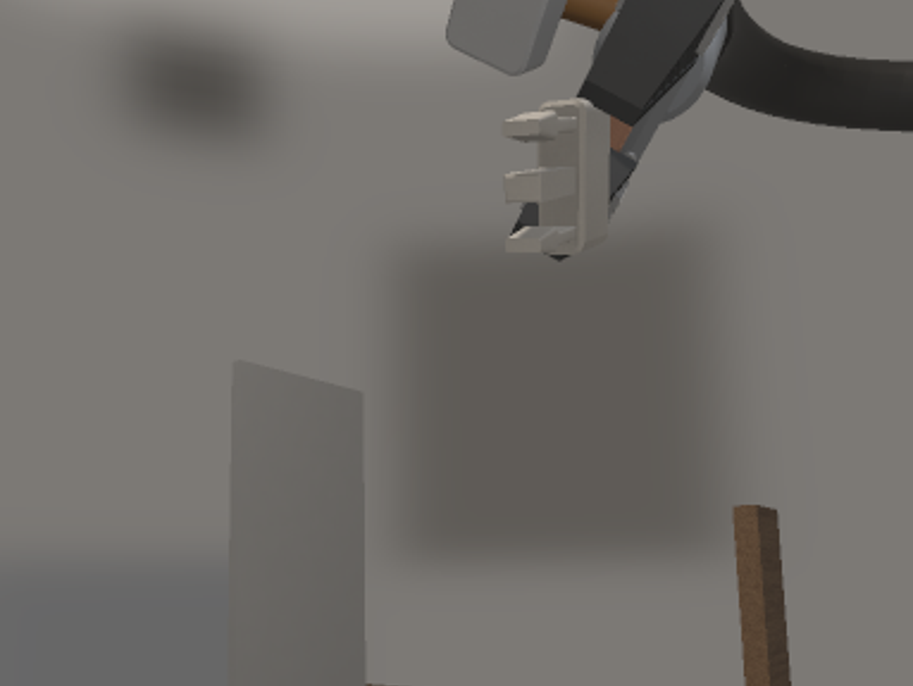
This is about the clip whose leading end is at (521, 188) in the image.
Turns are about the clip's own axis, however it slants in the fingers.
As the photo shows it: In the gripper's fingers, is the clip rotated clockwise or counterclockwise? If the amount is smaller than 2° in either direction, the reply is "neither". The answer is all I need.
Counterclockwise

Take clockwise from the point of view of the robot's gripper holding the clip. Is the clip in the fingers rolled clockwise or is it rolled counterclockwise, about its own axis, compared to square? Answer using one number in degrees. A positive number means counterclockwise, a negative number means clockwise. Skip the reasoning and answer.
-32

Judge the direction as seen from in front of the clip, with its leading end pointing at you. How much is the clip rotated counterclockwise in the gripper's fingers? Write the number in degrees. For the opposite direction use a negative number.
32
